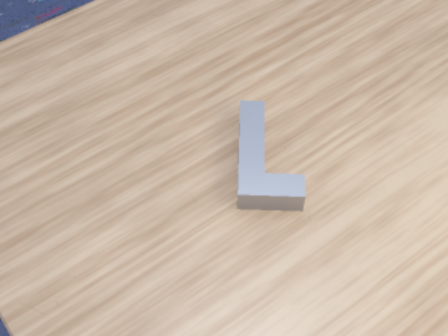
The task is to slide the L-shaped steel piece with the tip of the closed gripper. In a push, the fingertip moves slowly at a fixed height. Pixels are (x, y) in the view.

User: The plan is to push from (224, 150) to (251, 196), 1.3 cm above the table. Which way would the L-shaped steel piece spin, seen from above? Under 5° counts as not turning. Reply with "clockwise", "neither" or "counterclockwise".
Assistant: counterclockwise
